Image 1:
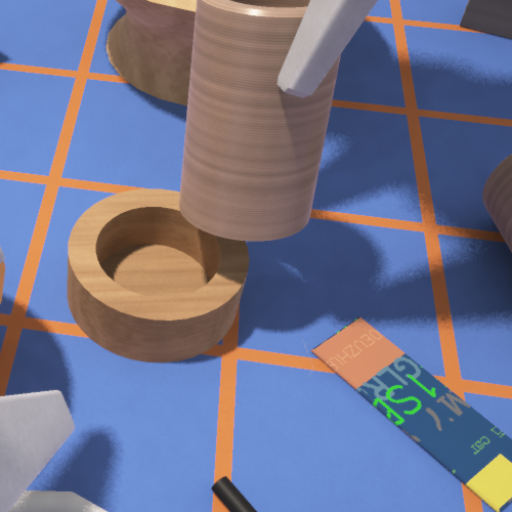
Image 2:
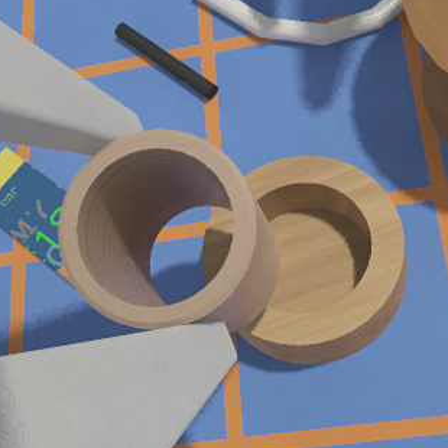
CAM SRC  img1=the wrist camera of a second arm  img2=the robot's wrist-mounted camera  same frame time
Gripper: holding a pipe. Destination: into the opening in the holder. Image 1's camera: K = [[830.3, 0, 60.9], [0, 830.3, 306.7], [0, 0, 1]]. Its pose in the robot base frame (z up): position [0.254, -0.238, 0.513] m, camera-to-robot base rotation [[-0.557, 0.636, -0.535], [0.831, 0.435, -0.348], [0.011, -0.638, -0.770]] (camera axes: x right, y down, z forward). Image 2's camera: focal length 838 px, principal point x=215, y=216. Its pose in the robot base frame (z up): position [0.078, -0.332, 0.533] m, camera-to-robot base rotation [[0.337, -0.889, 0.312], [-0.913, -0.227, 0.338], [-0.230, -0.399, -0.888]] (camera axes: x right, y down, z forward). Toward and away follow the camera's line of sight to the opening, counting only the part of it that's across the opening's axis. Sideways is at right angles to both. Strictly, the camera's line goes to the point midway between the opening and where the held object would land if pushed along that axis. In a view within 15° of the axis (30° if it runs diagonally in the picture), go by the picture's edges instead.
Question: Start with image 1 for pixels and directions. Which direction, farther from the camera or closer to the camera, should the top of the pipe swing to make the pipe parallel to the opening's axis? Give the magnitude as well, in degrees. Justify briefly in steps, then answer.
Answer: If it were straight, the pipe would be seen about 48° from end-on
It's seen about 62° from end-on
Its top leans 62 - 48 = 14° farther from the camera, so its tip points closer to the camera
So: 14° closer

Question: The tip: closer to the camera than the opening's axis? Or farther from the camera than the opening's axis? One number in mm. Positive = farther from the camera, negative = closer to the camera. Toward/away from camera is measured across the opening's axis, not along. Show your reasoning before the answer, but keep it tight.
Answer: Image 1: tip at x=243, y=208, opening at x=158, y=249
Image 2: tip at x=206, y=263, opening at x=300, y=245
Let g be the gap along the axis, d the offset away from image 1's camera, and s the offset to the right in image 1
s ≈ 16.8 mm
In image 1 it looks 11.6 mm out along the axis: 0.7 g + 0.72 d - 0.05 s = 11.6
In image 2 it looks 3.2 mm out along the axis: 0.39 g - 0.88 d + 0.27 s = 3.2
Solving: g = 11.1 mm, d = 6.5 mm
So: 6.5

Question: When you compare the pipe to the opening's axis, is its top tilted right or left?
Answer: Left
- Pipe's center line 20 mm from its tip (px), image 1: x=255, y=122
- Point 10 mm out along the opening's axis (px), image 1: x=162, y=218
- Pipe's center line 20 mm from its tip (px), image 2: x=188, y=250
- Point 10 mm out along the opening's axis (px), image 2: x=293, y=226
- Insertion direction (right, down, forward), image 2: [0.23, 0.40, 0.89]
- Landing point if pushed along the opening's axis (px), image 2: x=219, y=282
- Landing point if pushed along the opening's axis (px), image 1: x=235, y=243

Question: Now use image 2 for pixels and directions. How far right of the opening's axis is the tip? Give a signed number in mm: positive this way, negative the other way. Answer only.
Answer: -18.0

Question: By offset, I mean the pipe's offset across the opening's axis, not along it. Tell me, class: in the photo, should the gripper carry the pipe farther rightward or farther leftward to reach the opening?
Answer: It should carry it farther rightward.
